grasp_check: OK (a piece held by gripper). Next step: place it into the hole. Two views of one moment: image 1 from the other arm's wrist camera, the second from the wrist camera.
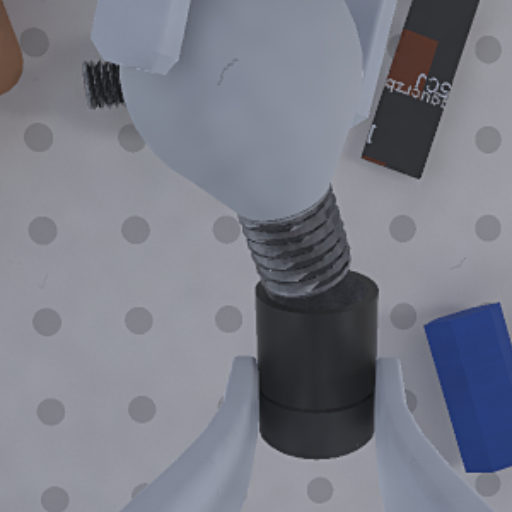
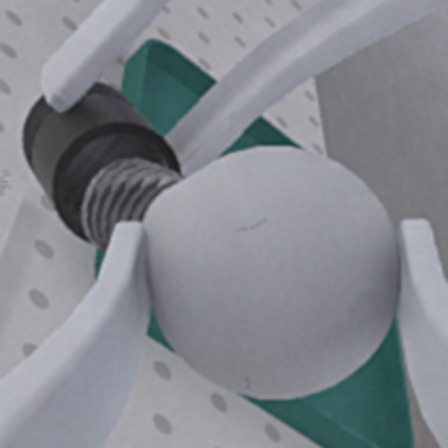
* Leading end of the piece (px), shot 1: (306, 269)
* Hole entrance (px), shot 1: (316, 289)
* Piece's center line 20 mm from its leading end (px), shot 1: (268, 151)
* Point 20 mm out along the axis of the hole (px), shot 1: (316, 152)
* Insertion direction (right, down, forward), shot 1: [-0.02, 0.87, 0.49]
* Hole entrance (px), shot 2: (118, 186)
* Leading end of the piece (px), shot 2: (123, 206)
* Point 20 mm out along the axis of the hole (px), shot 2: (156, 236)
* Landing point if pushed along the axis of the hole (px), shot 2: (118, 200)
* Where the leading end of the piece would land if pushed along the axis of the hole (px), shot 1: (307, 285)
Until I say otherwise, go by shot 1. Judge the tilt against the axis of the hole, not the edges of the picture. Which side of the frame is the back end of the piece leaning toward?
Left
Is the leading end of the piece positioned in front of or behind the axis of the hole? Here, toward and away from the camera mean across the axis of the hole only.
Behind
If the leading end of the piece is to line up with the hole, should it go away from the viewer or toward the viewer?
Toward
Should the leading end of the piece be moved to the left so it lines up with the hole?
No
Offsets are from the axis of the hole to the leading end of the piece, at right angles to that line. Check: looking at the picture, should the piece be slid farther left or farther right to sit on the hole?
Farther right
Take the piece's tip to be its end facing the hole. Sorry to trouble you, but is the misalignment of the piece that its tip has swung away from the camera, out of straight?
Yes
